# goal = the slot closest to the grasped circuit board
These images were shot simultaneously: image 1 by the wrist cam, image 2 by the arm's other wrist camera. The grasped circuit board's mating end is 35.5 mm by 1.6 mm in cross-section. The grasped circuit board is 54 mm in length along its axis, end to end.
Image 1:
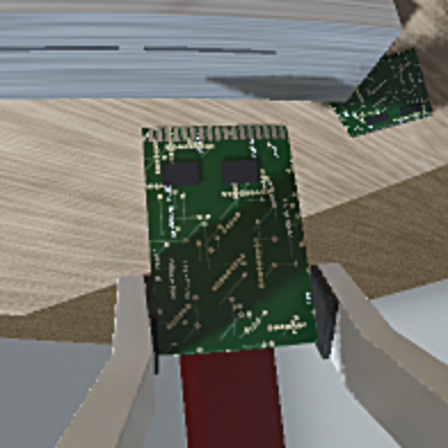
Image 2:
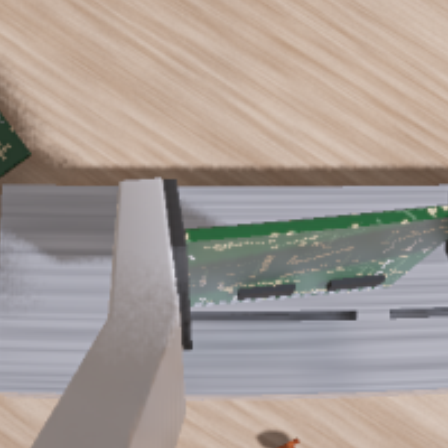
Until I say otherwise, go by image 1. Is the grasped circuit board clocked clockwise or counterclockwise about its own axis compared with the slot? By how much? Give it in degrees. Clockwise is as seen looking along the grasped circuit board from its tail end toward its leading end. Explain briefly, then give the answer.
Across its leading end, its midline runs from (141, 128) to (285, 125)
Matched to the slot, that would run from (142, 125) to (284, 128)
So it's rolled about 5° counterclockwise
Final answer: Counterclockwise, 5°
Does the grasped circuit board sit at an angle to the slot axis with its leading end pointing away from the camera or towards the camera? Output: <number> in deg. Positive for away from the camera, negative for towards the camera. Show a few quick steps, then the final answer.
If it were straight, the grasped circuit board would be seen about 63° from end-on
It's seen about 63° from end-on
Its tail end leans 63 - 63 = 0°
Final answer: 0
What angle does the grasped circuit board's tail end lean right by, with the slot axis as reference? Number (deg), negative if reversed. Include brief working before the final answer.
Leading end at (215, 126)
50 mm back along its center line: (237, 333)
If it were straight, that would be at (240, 333)
The difference has a component of 3.3 px left
At about 4.62 px/mm, that's 3.3 / 4.62 = 0.7 mm
Its tail end leans asin(0.7 / 50) = 1° that way, so its leading end points right
Final answer: -1
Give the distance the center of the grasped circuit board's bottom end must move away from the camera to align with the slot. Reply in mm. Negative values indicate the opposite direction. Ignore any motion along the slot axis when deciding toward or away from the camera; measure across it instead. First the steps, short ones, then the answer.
Leading end at (215, 126), slot at (212, 50)
Gap along the axis ≈ 22.1 mm
Pushed straight in, it lands at (205, 51)
Its miss has a component of 0.4 px away from the camera
Scale that way ≈ 2.14 px/mm
Offset = 0.4 / 2.14 = 0.2 mm
Final answer: -0.2
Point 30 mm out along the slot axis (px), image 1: (227, 154)
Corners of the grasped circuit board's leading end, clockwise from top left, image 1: (142, 127), (286, 123), (285, 126), (141, 130)
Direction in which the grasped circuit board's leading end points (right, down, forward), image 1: [-0.08, -0.93, 0.35]
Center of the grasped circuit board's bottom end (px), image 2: (282, 294)
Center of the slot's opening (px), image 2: (261, 316)
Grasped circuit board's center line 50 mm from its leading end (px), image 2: (330, 228)
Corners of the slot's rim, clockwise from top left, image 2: (164, 311), (357, 309), (357, 319), (164, 321)
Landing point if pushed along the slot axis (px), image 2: (271, 312)
